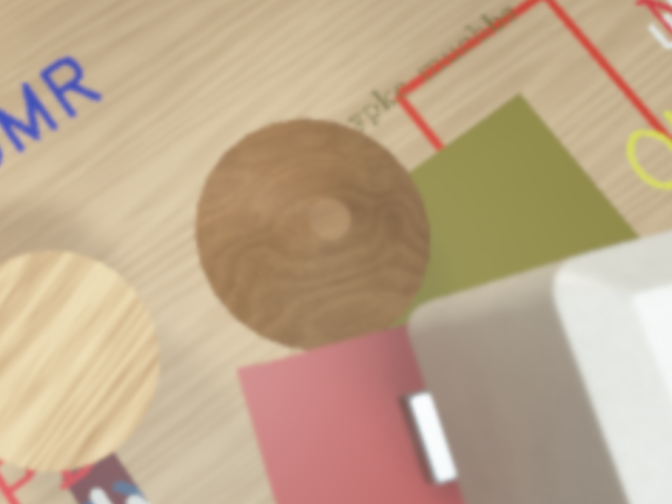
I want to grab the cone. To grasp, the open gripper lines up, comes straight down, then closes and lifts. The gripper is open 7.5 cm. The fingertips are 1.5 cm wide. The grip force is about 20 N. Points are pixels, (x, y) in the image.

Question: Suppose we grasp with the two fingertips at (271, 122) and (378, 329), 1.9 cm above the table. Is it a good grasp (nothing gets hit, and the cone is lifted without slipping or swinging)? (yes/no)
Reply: no
